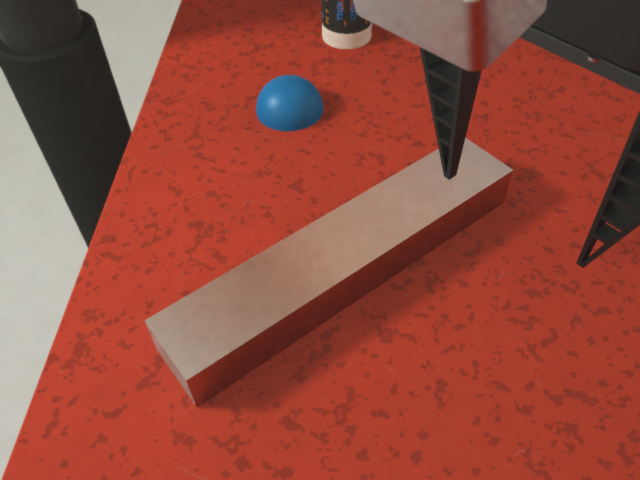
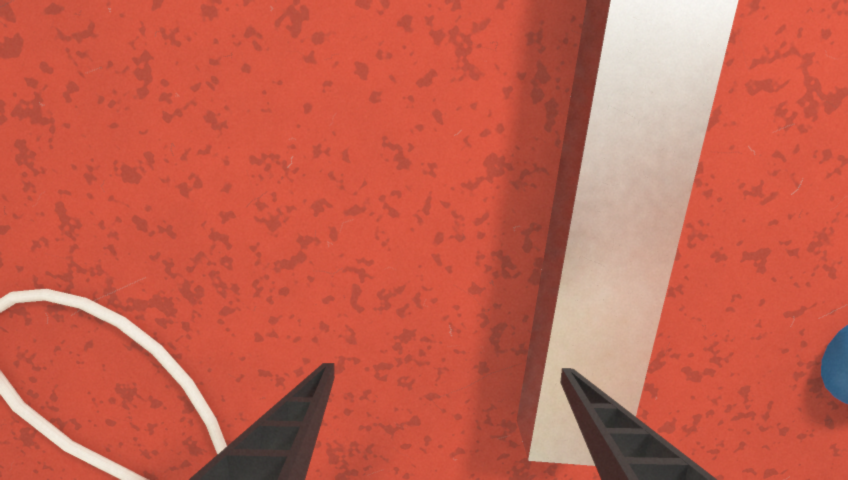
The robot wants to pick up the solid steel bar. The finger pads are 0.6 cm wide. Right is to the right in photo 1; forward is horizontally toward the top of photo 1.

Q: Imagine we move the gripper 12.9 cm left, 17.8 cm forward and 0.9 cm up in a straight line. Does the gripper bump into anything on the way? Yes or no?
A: No
